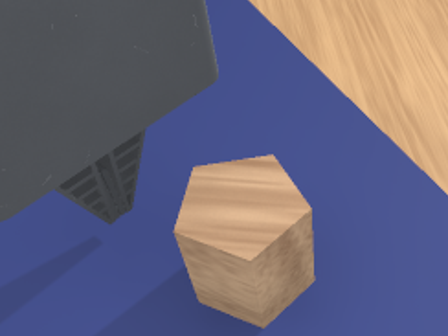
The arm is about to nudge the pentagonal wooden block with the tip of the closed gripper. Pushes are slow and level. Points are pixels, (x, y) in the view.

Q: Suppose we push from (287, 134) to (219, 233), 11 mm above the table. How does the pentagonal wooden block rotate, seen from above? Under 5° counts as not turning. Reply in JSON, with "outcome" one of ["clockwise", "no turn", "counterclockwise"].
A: {"outcome": "counterclockwise"}
